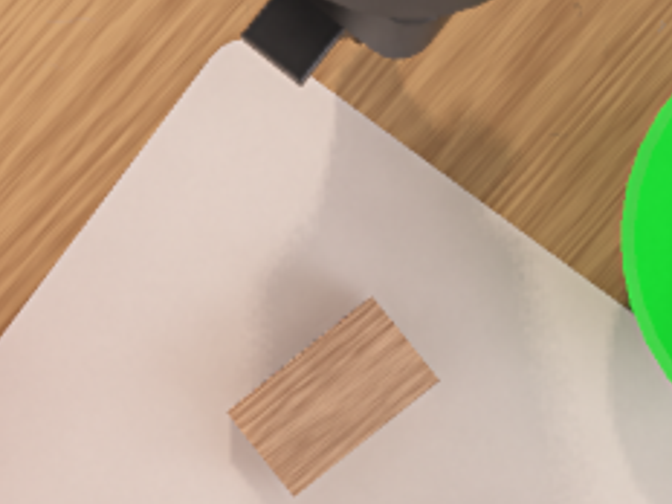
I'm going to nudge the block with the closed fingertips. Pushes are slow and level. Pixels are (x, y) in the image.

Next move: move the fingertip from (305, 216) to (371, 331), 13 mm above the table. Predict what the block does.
It slides, and turns clockwise by about 25° (seen from above).
